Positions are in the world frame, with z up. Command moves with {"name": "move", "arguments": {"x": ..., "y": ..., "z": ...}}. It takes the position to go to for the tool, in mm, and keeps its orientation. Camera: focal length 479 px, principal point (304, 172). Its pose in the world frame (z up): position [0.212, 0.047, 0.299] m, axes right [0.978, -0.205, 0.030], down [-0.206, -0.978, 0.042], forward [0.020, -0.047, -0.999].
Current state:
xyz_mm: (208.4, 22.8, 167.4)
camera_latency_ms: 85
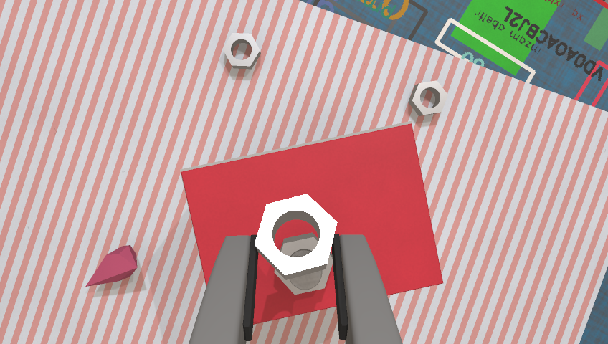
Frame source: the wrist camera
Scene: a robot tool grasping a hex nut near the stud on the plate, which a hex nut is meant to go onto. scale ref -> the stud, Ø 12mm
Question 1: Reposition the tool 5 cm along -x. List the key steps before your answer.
Now at (208.4, 22.8, 167.4)
Move by (-50.0, 0.0, 0.0)
x: 208.4 - 50.0 = 158.4
y: 22.8 + 0.0 = 22.8
z: 167.4 + 0.0 = 167.4
=> {"name": "move", "arguments": {"x": 158.4, "y": 22.8, "z": 167.4}}
